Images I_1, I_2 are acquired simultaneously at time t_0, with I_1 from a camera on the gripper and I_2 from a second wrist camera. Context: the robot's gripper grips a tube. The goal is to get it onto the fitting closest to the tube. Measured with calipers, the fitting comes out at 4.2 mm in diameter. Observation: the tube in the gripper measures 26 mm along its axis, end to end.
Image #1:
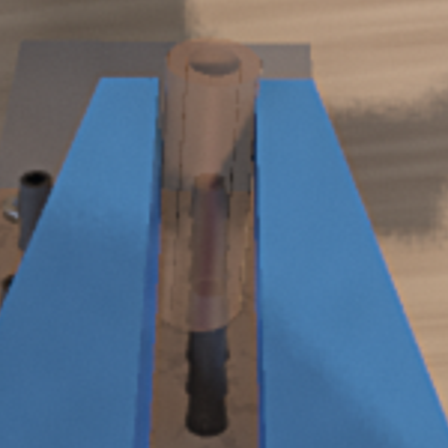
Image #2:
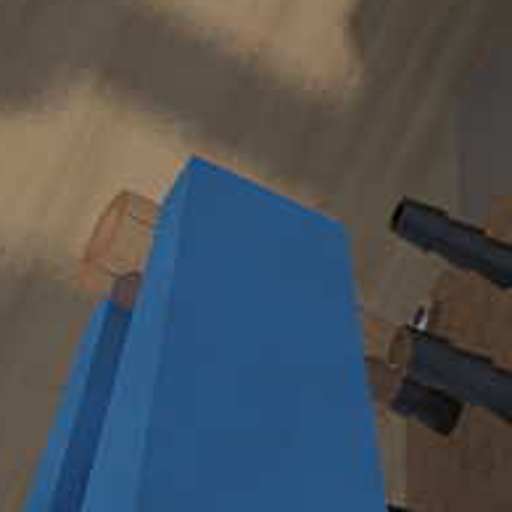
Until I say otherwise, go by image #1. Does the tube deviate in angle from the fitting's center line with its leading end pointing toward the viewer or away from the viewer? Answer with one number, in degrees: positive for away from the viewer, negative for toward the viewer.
1
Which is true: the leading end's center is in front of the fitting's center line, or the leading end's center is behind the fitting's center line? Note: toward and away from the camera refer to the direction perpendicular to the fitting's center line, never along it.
In front
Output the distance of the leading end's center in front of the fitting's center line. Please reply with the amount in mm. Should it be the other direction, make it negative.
3.2
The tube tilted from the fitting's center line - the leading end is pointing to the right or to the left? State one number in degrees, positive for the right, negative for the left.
-3
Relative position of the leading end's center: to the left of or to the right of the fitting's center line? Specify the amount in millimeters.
Left, 1.0 mm
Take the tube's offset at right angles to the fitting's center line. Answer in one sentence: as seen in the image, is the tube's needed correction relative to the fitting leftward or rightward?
Its needed correction is rightward.
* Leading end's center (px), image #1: [196, 305]
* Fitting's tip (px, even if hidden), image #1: [208, 286]
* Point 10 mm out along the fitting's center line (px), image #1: [209, 196]
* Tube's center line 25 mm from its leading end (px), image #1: [213, 69]
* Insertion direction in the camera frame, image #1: [0.00, 0.88, 0.48]
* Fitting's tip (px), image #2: [397, 343]
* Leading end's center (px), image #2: [386, 377]
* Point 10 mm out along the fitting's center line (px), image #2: [289, 292]
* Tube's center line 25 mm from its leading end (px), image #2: [111, 240]
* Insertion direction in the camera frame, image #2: [0.86, 0.46, 0.22]
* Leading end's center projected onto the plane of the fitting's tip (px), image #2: [390, 378]
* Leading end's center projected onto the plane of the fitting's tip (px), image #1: [196, 308]
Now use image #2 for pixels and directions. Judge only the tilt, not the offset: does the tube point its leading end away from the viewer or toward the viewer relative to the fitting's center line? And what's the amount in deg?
Away, 3°
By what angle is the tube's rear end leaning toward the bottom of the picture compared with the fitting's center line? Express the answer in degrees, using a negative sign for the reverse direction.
-2
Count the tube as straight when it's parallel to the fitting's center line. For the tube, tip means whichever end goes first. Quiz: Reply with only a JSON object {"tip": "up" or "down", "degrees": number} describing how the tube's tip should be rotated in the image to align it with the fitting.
{"tip": "up", "degrees": 2}
